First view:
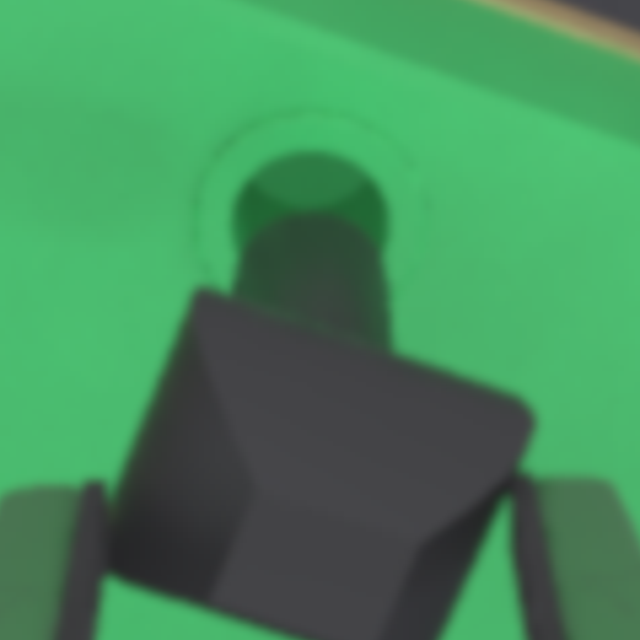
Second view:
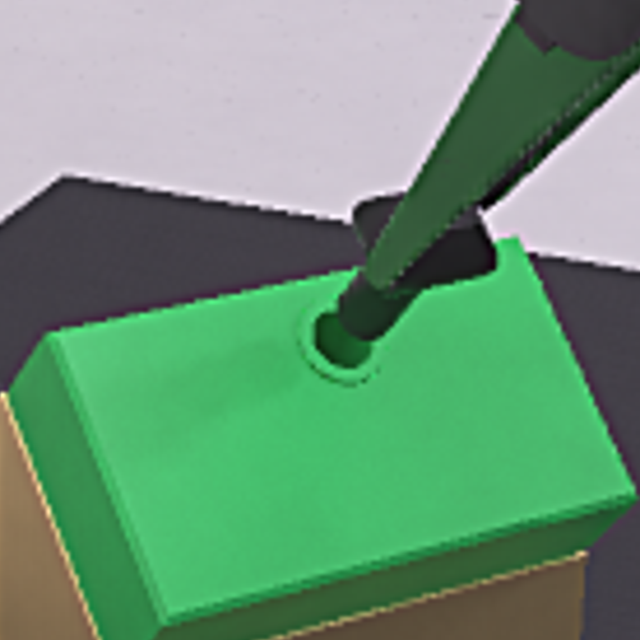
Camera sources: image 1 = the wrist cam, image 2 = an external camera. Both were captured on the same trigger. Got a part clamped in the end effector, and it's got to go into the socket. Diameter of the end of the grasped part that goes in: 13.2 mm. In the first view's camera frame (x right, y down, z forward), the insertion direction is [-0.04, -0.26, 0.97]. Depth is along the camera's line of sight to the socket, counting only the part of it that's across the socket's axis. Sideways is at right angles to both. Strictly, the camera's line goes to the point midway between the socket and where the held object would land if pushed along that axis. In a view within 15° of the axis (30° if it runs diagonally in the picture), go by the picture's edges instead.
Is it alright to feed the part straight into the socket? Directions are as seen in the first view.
Yes. It's lined up and straight, so guide it straight in.

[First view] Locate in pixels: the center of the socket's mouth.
[310, 225]

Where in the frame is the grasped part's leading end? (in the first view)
[310, 280]

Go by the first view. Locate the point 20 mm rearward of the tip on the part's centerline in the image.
[312, 389]

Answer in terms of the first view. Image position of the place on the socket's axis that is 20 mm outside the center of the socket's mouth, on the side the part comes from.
[311, 322]

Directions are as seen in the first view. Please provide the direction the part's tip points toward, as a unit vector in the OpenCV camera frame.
[-0.04, -0.26, 0.97]

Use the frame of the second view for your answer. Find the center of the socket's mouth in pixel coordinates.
[342, 339]

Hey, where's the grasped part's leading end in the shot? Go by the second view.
[362, 315]

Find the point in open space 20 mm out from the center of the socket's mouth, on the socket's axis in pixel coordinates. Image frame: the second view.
[377, 295]

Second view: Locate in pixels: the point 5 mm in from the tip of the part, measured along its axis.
[371, 304]

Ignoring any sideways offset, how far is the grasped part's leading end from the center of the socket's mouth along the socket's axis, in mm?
11 mm

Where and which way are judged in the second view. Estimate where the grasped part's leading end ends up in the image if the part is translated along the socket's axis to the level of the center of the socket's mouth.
[342, 339]

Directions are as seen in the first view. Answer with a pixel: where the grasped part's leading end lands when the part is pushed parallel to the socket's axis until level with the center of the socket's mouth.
[309, 227]
